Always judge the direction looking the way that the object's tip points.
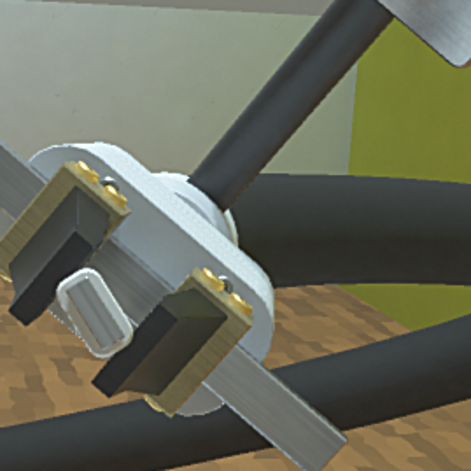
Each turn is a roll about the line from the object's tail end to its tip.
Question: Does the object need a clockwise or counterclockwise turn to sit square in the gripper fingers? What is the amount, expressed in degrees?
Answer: Clockwise, 17.0 deg
